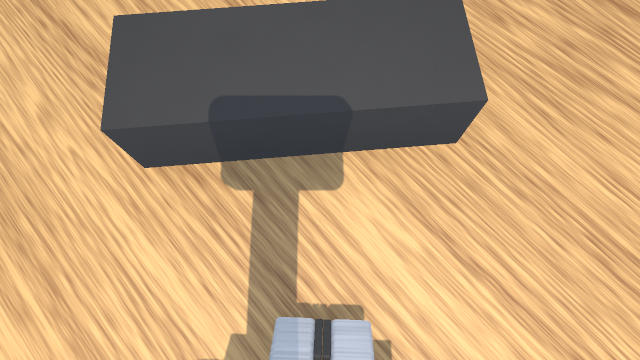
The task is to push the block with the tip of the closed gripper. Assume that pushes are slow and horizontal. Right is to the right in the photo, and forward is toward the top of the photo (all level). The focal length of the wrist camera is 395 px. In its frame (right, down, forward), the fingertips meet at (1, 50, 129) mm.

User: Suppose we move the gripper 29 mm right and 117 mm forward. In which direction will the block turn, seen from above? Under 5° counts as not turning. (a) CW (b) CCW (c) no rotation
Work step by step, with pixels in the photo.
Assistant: The push goes from (322, 333) to (389, 38).
In the photo, it goes mostly up.
The center of mass is at (295, 83). Projected to the push's height, it's at (296, 93).
The push's line passes right of the center of mass.
Pushing up, right of the center of mass, turns it counterclockwise.
Answer: b

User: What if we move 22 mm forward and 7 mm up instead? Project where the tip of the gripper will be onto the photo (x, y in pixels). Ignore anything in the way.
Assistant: (322, 262)

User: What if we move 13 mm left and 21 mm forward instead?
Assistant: (284, 268)

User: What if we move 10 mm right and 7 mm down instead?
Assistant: (350, 333)

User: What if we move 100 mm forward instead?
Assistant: (322, 73)

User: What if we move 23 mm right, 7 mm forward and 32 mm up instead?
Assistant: (413, 306)
